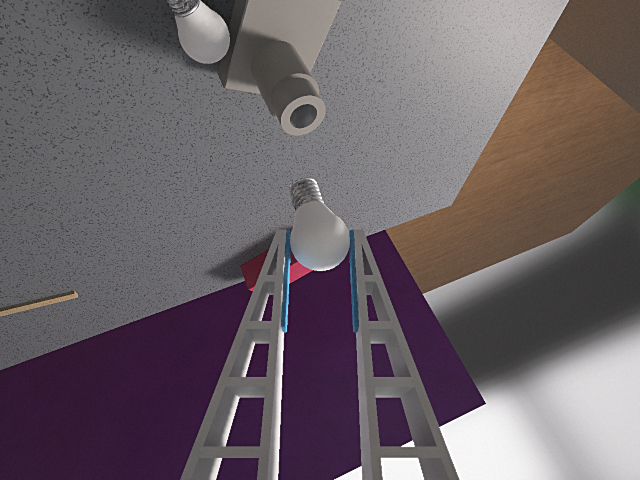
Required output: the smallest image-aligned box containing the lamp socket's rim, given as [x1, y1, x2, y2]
[289, 104, 317, 128]

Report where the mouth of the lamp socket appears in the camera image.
(303, 116)

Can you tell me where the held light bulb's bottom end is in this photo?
(302, 186)

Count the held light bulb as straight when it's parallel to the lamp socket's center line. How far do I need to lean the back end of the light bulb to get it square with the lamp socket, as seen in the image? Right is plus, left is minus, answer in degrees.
7°

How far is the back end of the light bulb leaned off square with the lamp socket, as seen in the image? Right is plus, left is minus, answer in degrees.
-7°

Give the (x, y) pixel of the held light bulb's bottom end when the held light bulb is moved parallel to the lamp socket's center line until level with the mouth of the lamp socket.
(271, 121)

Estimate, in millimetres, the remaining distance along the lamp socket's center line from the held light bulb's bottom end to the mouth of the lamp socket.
39.2 mm

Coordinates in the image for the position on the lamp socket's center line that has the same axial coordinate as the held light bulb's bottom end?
(337, 178)

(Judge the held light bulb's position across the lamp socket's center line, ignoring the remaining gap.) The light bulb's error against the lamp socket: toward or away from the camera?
Toward

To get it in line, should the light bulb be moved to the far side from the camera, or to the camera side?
To the far side from the camera, 6.9 mm.
